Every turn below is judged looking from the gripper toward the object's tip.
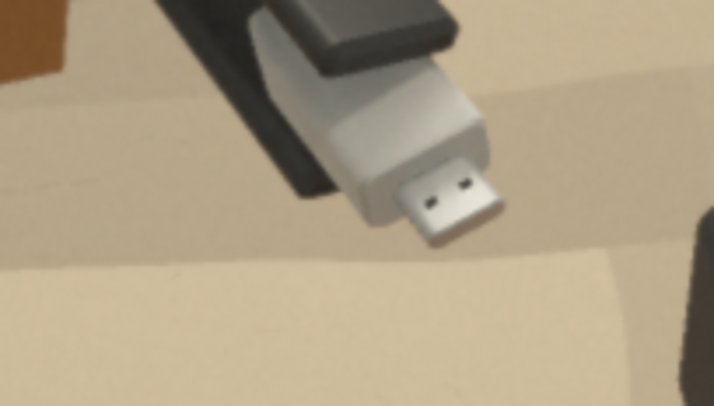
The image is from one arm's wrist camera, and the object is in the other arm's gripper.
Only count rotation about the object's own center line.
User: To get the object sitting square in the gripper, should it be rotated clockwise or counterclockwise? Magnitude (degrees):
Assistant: 20 degrees counterclockwise
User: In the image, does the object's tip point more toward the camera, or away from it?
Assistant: Toward
